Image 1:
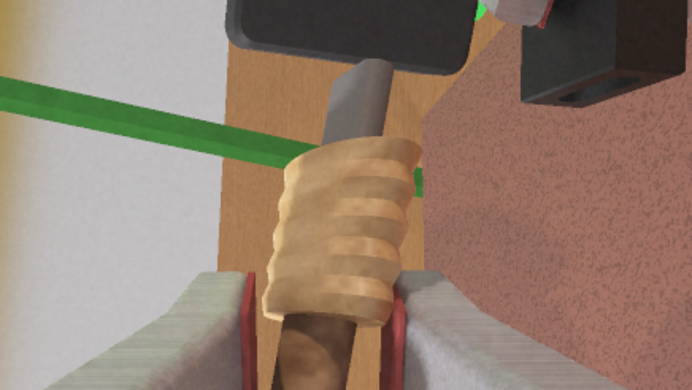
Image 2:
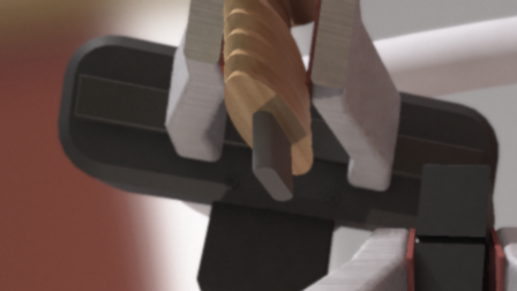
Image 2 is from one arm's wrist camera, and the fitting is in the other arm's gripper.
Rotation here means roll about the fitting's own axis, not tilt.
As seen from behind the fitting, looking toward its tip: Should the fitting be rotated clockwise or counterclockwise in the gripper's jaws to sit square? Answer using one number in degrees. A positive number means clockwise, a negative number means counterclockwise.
-20

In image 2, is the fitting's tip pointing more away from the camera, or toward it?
Toward

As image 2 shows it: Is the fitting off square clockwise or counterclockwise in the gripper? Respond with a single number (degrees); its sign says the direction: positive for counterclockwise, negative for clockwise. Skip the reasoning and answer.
20
